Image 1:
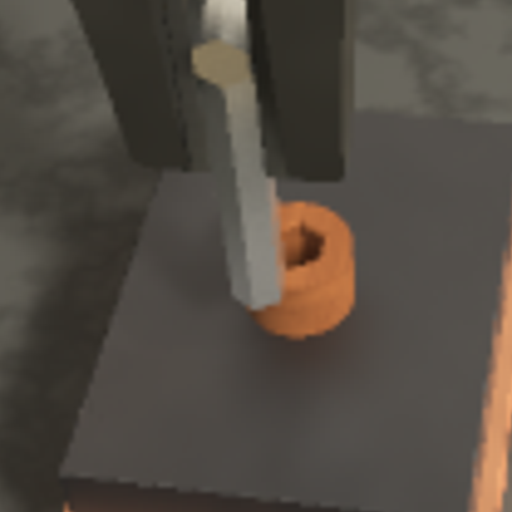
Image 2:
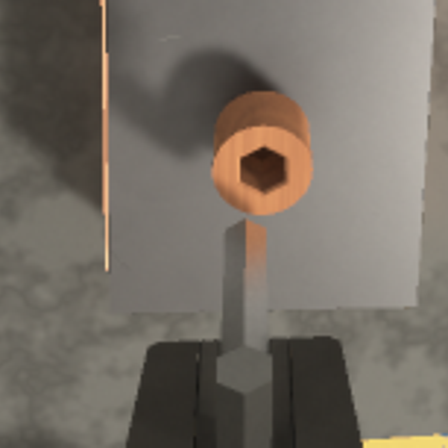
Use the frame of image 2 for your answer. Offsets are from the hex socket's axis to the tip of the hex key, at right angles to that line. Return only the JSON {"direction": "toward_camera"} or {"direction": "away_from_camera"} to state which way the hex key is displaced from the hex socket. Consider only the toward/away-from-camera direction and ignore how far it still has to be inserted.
{"direction": "away_from_camera"}
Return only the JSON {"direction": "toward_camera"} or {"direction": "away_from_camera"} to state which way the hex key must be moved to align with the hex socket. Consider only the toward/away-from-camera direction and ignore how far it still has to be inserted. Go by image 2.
{"direction": "toward_camera"}
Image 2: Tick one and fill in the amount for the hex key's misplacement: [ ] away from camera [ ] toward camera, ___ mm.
Away from camera, 8.2 mm
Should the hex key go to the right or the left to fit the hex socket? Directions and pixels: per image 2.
It should go to the right.
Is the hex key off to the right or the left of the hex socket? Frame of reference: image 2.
It's off to the left.
